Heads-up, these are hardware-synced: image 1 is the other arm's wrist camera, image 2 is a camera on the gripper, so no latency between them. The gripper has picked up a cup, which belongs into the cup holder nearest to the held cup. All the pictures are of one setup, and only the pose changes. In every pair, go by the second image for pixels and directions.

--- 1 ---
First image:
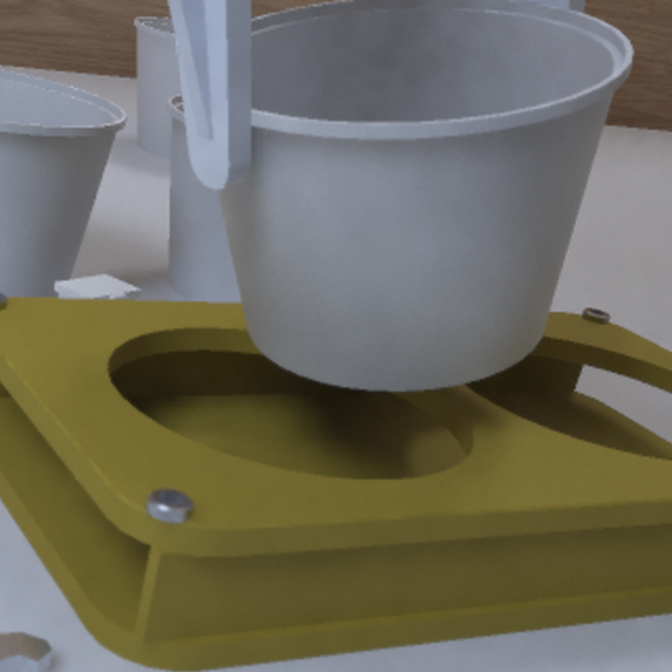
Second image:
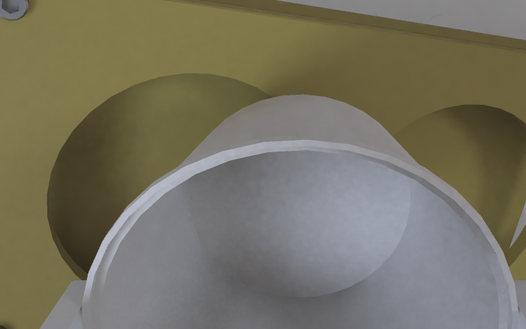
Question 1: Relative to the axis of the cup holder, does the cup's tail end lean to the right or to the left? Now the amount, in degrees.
left, 15.3°
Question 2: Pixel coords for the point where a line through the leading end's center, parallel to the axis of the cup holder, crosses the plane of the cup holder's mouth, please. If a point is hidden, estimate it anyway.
[286, 179]
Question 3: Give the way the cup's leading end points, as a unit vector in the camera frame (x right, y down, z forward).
[0.00, -0.35, 0.94]
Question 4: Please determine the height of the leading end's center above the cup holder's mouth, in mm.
12.3 mm

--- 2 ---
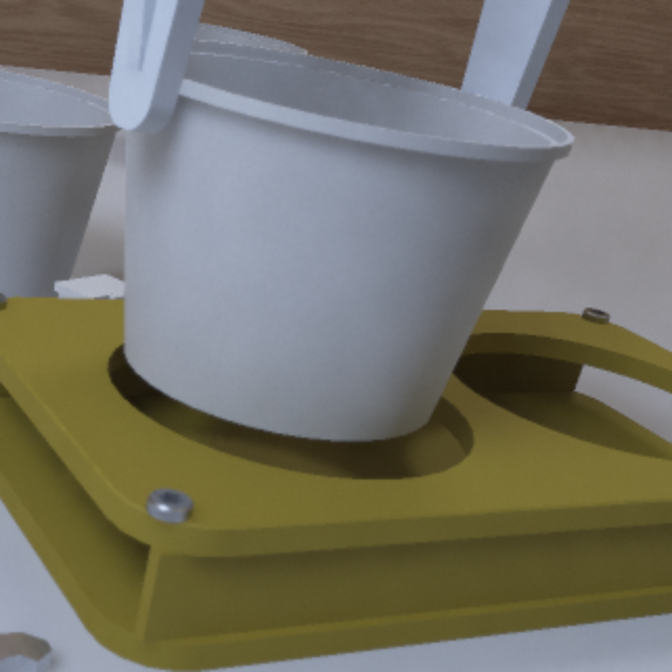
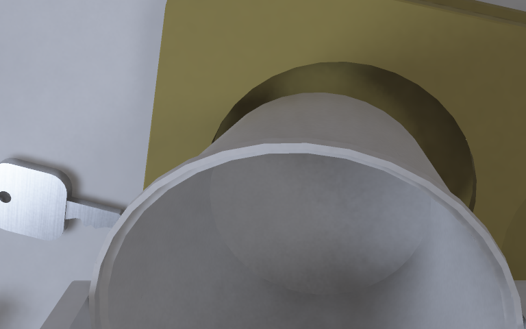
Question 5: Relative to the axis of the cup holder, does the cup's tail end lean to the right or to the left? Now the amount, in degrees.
0.0°
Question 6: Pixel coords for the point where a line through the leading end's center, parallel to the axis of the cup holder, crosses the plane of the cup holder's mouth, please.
[320, 191]
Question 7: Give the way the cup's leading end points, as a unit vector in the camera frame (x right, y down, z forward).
[0.10, -0.37, 0.93]
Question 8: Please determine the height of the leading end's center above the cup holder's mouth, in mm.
4.6 mm

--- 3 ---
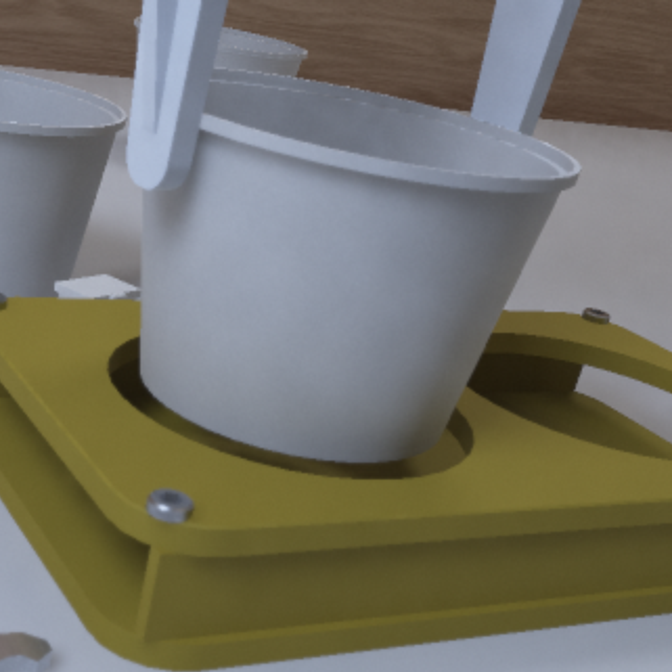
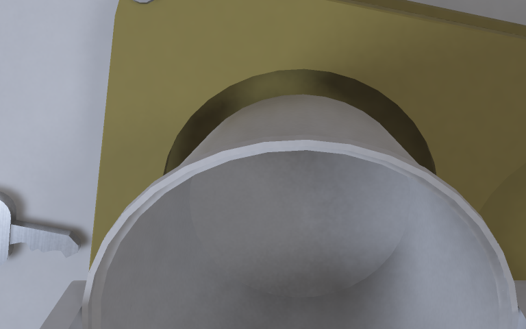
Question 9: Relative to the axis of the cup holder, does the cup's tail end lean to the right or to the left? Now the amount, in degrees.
0.0°
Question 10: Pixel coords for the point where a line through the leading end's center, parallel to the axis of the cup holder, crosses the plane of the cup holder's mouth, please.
[299, 202]
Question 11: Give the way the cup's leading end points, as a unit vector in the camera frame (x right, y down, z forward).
[0.00, -0.35, 0.94]
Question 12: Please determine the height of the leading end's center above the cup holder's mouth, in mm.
0.1 mm

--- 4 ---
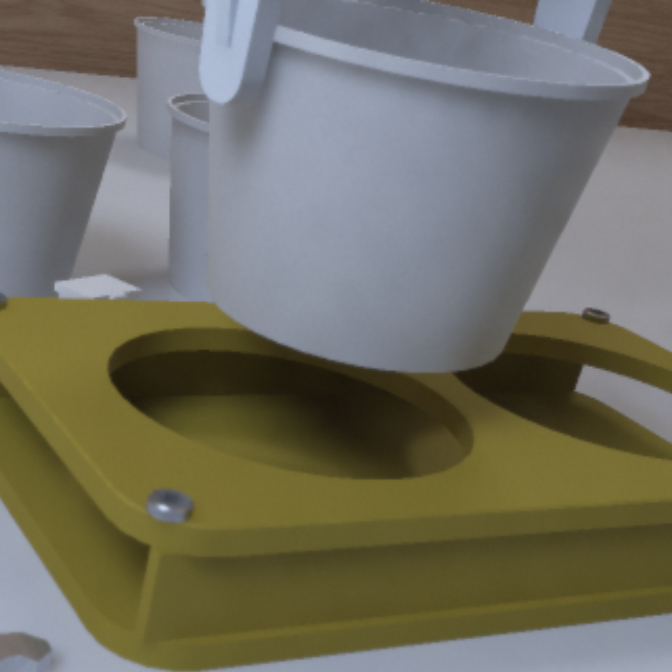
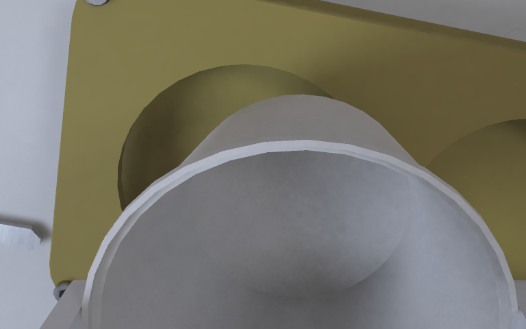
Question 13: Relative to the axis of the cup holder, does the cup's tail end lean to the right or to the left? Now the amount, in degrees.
left, 2.8°
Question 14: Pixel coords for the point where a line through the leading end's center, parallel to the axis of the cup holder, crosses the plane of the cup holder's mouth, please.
[297, 178]
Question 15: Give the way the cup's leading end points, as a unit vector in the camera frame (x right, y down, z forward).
[0.00, -0.35, 0.94]
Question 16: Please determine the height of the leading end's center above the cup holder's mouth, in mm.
14.7 mm

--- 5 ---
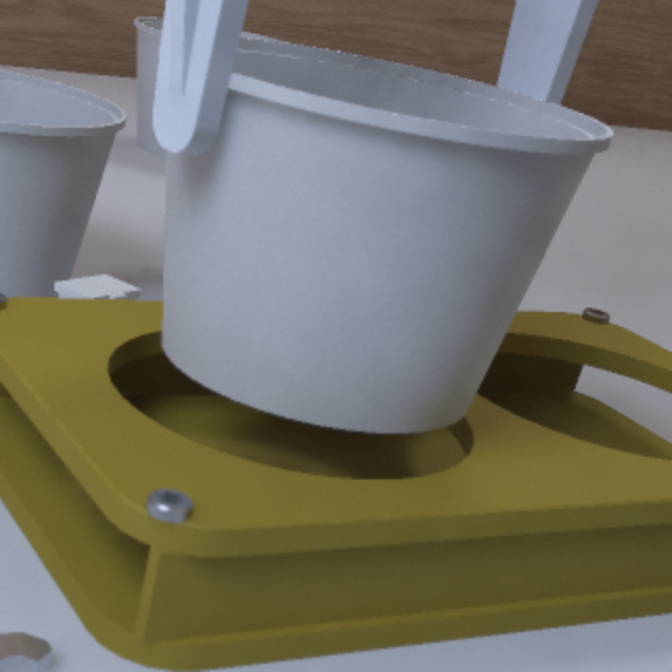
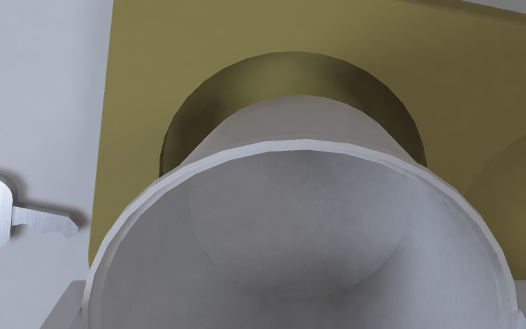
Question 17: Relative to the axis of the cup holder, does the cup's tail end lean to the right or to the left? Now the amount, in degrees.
right, 0.2°
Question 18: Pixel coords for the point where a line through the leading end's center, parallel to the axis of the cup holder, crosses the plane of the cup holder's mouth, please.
[299, 191]
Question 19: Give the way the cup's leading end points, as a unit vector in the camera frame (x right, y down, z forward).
[0.00, -0.35, 0.94]
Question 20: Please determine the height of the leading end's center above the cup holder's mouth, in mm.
6.2 mm

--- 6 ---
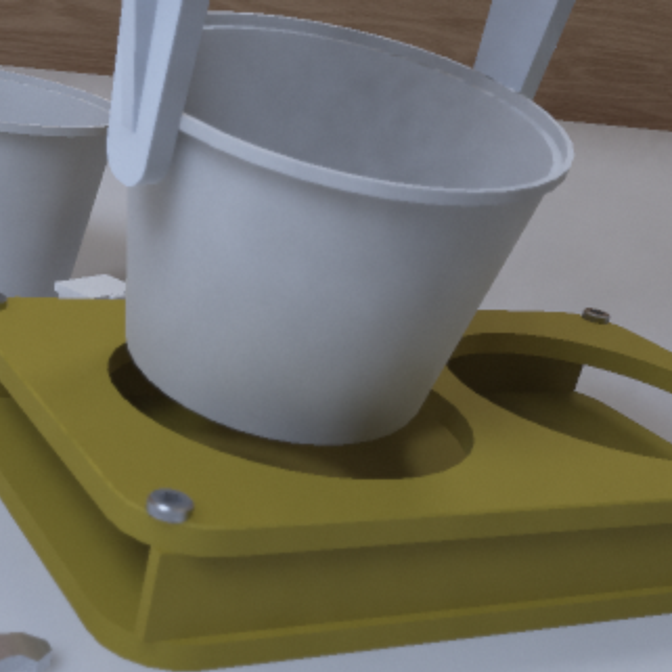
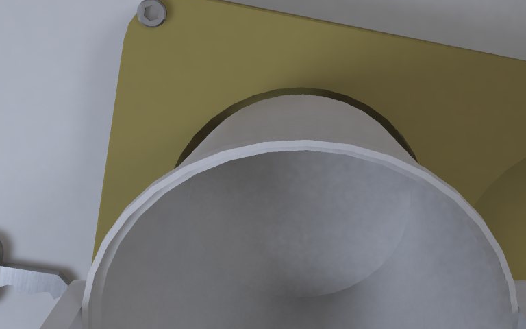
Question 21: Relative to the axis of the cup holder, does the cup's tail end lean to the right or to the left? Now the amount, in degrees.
left, 7.5°
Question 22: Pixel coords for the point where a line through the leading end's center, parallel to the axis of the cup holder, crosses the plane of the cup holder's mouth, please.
[298, 196]
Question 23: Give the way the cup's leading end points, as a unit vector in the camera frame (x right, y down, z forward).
[0.00, -0.35, 0.94]
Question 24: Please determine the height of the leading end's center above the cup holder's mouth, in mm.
5.0 mm
